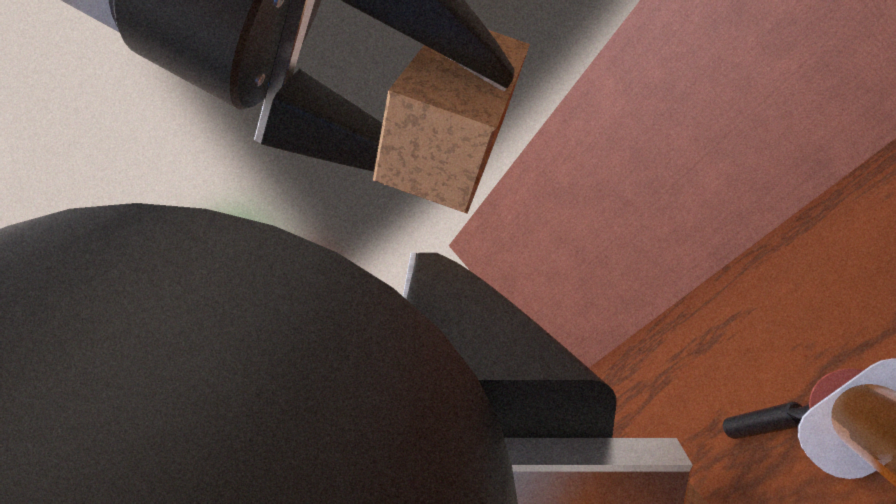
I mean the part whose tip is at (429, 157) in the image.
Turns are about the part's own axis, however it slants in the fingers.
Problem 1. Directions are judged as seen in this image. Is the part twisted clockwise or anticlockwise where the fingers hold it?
anticlockwise
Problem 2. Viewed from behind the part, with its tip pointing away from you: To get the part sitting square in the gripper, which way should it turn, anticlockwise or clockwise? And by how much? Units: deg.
13.8° anticlockwise
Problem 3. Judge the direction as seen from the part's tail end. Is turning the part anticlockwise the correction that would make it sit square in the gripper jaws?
yes
